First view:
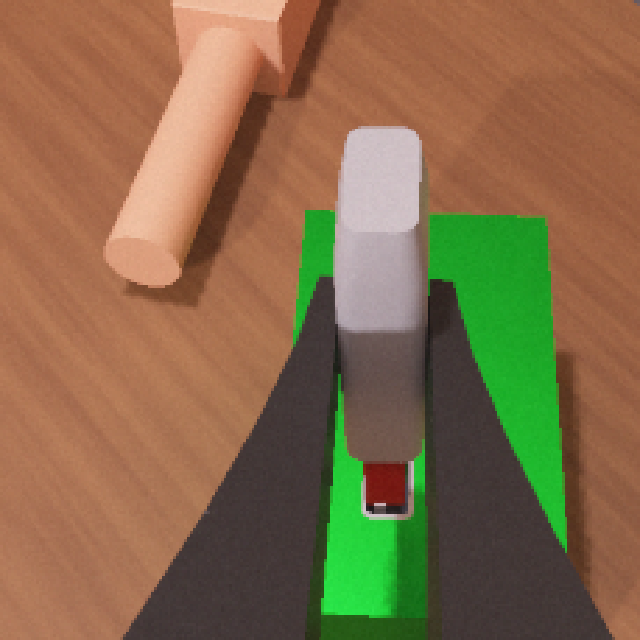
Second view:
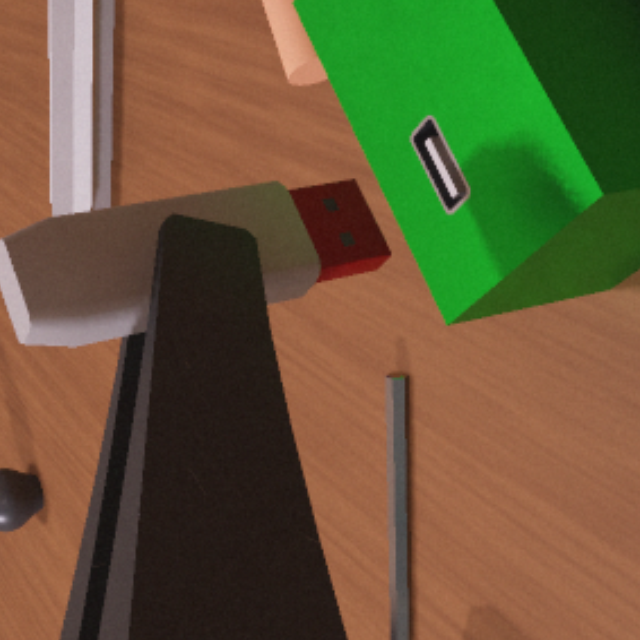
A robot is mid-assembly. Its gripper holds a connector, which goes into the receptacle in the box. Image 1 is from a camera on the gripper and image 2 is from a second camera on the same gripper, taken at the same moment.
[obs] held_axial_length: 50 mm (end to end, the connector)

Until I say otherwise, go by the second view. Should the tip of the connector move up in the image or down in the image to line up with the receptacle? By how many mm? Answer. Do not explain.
7 mm up
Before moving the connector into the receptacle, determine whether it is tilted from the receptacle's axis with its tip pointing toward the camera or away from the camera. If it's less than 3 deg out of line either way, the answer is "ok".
ok
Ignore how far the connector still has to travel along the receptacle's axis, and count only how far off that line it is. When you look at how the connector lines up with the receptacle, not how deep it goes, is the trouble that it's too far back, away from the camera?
No
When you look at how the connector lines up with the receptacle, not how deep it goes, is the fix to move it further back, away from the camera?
Yes
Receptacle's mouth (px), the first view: [388, 467]
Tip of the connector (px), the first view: [386, 456]
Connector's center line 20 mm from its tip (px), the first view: [385, 363]
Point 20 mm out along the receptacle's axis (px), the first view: [390, 383]
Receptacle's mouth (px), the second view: [439, 164]
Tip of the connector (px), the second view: [366, 224]
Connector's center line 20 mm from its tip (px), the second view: [237, 248]
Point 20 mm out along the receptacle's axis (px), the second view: [323, 180]
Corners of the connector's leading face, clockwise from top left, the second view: [356, 177], [393, 254], [377, 270], [341, 195]
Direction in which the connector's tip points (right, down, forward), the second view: [0.89, -0.18, 0.42]
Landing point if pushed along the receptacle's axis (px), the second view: [461, 208]
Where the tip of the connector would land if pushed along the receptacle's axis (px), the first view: [385, 522]
